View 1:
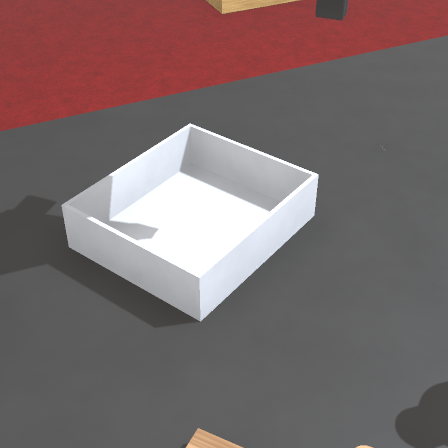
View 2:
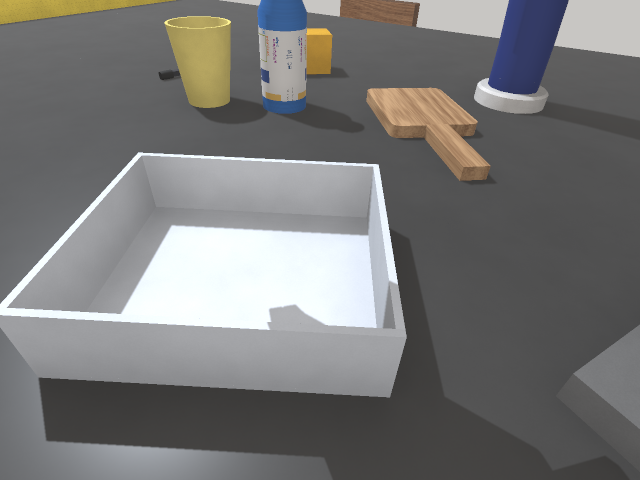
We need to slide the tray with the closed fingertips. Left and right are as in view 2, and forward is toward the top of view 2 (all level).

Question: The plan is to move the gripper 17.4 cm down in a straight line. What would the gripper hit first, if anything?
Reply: The tray
